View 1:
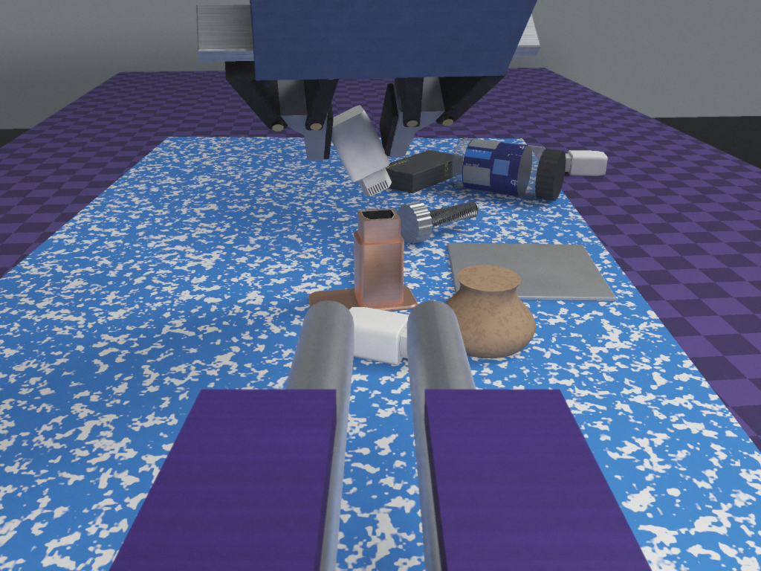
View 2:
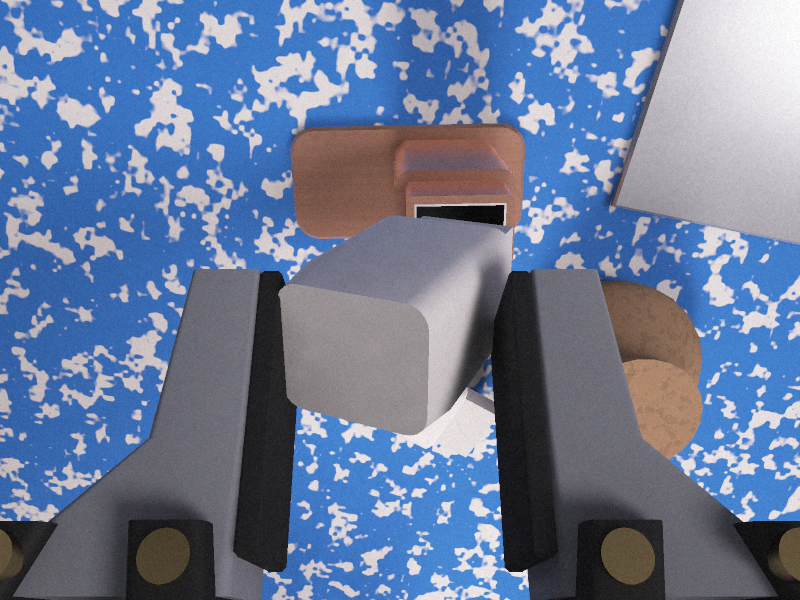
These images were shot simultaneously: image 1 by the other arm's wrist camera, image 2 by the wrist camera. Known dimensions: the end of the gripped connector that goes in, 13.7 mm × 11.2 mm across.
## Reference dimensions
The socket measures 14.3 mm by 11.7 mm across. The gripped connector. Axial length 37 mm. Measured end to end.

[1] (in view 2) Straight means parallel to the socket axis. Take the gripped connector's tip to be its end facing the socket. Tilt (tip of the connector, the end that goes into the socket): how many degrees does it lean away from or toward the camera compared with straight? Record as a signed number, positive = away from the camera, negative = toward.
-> 8°
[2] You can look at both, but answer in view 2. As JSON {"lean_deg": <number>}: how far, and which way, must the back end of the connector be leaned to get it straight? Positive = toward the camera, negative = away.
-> {"lean_deg": -8}
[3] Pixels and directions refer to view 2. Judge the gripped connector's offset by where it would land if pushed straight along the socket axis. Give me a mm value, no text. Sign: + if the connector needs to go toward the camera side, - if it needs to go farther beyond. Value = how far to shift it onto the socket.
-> -1.2
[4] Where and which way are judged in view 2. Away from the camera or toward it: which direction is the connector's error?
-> Toward the camera.
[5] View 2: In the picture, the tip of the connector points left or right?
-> right
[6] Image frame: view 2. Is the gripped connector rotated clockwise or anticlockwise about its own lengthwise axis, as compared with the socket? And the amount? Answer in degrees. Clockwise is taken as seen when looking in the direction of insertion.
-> Clockwise, 1°
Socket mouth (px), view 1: [378, 214]
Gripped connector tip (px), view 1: [378, 188]
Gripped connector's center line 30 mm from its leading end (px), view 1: [350, 130]
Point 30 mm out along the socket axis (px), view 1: [378, 151]
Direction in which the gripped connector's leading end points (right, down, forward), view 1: [0.40, 0.79, 0.46]
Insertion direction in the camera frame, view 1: [0.00, 0.90, 0.43]
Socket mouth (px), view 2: [459, 240]
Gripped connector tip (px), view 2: [466, 257]
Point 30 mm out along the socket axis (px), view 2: [479, 311]
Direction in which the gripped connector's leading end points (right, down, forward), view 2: [0.42, -0.34, 0.84]
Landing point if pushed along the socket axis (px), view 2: [459, 233]
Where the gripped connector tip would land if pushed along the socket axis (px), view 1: [377, 213]
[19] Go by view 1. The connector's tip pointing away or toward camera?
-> away
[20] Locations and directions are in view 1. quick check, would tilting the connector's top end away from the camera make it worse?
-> no
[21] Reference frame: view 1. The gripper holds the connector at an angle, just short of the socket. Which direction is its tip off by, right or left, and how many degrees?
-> Right, 24 degrees
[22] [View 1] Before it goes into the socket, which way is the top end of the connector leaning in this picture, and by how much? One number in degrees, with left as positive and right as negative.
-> 24°
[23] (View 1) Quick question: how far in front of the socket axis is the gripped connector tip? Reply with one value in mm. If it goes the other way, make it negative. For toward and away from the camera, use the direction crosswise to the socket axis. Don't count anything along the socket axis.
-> -1.2
